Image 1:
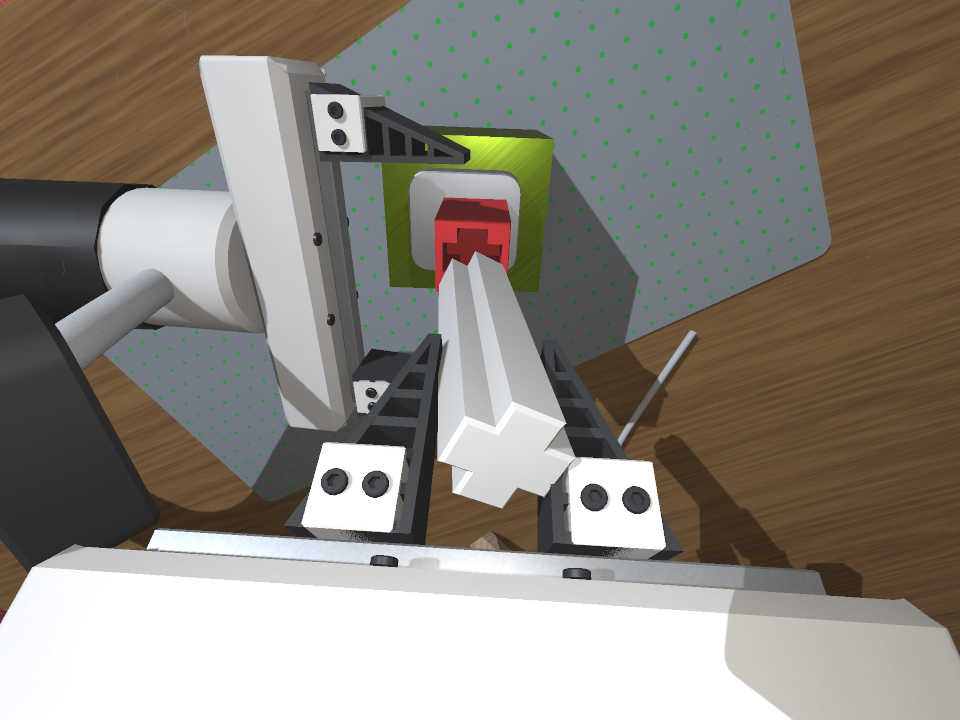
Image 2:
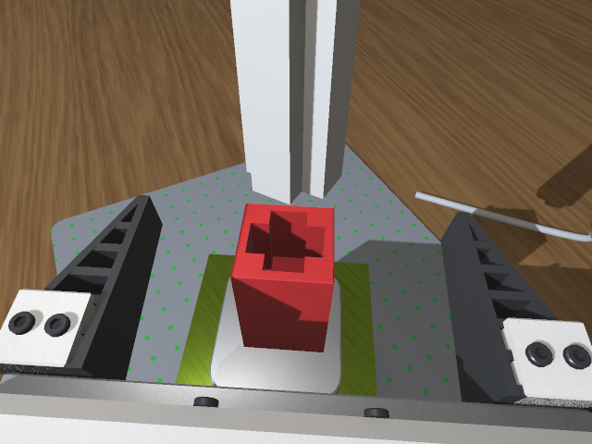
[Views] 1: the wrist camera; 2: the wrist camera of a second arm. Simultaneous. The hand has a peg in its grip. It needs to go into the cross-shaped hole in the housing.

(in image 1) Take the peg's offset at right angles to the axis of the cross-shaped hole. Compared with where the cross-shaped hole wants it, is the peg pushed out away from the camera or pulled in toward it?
Pushed out
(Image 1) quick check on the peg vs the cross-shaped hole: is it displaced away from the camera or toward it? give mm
away from the camera, 2.1 mm
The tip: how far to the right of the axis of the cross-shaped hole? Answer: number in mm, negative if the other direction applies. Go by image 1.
+1.6
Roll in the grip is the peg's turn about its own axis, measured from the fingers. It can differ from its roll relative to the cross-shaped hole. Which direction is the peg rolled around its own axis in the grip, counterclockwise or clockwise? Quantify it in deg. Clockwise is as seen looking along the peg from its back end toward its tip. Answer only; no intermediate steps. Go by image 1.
clockwise, 26 degrees
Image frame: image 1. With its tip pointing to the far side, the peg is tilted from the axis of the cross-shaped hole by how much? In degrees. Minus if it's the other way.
+1
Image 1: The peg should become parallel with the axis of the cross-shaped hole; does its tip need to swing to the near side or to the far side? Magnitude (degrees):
near side, 1 degree
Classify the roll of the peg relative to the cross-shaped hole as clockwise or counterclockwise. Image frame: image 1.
clockwise
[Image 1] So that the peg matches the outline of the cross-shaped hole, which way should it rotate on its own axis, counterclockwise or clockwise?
counterclockwise
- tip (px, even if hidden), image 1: [474, 285]
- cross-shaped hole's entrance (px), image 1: [471, 258]
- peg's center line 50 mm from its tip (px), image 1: [485, 344]
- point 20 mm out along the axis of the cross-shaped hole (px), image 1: [470, 273]
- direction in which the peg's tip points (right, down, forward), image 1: [-0.08, -0.48, 0.87]
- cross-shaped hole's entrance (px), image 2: [286, 239]
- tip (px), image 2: [293, 176]
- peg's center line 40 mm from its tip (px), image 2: [294, 26]
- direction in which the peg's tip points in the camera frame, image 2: [0.00, 0.72, 0.69]
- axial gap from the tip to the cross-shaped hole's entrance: 26.9 mm
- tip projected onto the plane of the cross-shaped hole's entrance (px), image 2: [293, 236]
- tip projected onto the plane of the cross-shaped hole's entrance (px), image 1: [475, 263]
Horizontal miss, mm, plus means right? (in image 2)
2.2 mm
